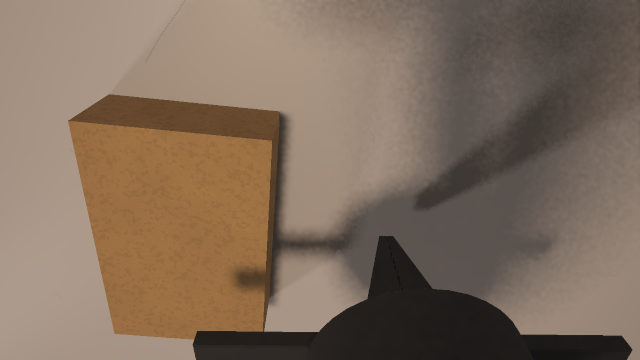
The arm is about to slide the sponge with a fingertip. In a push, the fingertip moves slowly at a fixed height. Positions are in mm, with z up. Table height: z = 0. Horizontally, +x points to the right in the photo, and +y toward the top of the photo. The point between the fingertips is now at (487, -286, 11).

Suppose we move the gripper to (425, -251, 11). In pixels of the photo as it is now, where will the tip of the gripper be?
(232, 171)

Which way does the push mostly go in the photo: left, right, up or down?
left

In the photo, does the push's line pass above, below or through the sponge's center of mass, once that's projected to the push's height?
Above it

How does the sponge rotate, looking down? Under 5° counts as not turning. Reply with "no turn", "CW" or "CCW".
CCW

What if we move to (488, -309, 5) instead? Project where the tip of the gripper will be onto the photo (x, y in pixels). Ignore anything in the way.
(381, 274)
